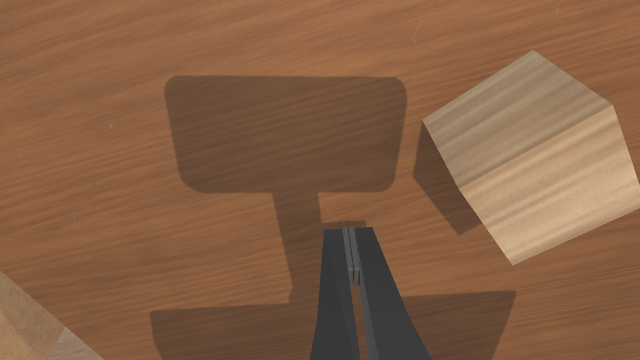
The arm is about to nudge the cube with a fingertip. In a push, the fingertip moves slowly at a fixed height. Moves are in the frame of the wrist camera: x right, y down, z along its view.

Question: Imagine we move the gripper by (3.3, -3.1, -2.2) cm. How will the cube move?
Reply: It slides, and turns clockwise by about 30° (seen from above).

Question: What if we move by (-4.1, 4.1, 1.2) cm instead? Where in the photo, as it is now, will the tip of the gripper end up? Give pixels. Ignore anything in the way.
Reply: (238, 336)

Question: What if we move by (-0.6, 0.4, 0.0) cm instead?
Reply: (331, 246)
